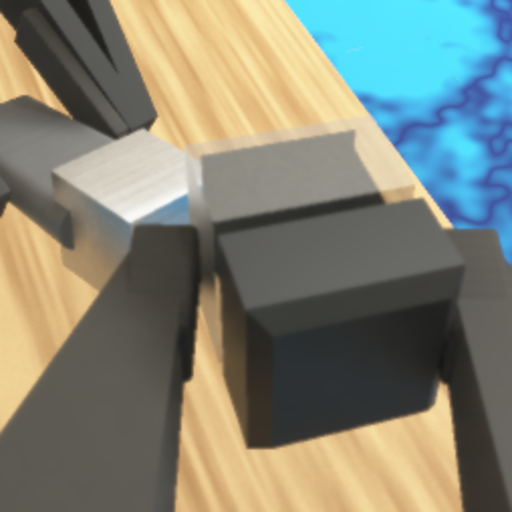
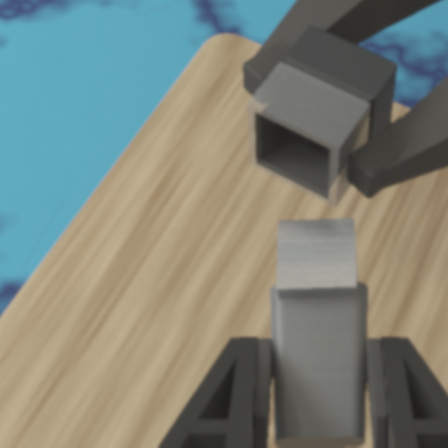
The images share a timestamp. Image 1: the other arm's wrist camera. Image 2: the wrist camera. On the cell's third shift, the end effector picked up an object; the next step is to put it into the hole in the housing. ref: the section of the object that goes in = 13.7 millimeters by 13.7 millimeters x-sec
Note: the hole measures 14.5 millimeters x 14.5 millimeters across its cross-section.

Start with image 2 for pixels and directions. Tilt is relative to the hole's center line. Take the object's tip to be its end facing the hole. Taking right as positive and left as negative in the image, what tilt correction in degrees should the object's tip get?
30°
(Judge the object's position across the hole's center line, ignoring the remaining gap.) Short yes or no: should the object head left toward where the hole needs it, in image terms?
Yes
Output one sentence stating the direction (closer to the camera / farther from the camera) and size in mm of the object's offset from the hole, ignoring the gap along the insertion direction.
The object is 6 mm farther from the camera.
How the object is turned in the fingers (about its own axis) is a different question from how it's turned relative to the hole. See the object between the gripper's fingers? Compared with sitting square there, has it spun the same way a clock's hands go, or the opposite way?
It has spun the opposite way to a clock's hands, by 4°.
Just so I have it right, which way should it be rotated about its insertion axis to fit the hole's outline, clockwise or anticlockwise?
Clockwise
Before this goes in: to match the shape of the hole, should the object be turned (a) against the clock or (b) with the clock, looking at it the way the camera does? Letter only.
b
